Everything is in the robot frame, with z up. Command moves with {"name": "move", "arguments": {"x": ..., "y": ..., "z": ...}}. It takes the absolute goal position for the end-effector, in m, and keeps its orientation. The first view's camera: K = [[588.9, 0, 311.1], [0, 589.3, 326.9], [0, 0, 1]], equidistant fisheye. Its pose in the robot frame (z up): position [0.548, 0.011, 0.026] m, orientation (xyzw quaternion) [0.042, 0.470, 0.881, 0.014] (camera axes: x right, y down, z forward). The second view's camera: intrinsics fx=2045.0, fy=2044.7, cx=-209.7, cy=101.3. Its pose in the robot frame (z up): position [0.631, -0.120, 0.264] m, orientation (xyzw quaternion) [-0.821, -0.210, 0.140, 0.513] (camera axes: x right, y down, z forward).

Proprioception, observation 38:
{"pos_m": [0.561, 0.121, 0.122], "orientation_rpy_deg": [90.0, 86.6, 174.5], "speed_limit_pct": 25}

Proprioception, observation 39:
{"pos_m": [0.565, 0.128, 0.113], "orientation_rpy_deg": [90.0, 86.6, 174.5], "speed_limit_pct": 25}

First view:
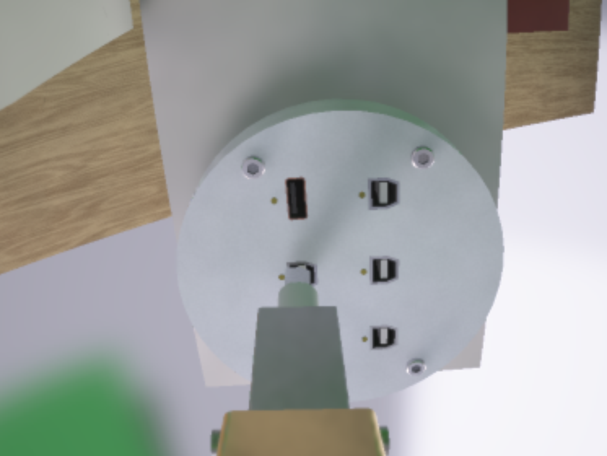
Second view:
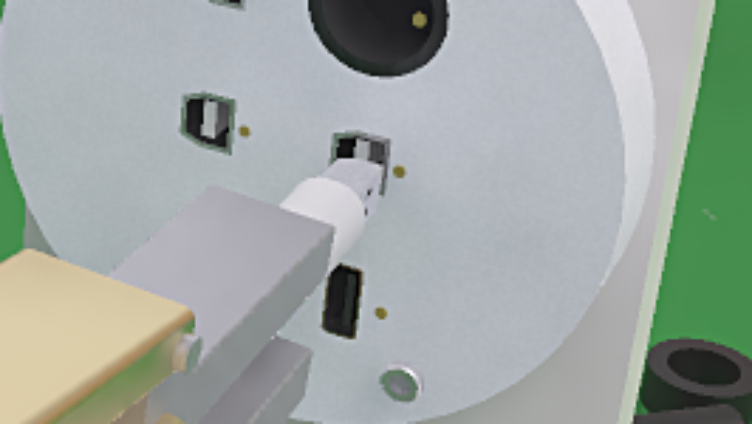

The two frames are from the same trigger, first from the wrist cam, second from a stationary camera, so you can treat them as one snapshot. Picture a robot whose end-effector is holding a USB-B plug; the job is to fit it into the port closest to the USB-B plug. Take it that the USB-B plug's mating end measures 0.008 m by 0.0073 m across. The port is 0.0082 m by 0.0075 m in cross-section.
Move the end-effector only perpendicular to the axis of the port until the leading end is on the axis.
{"name": "move", "arguments": {"x": 0.563, "y": 0.128, "z": 0.114}}
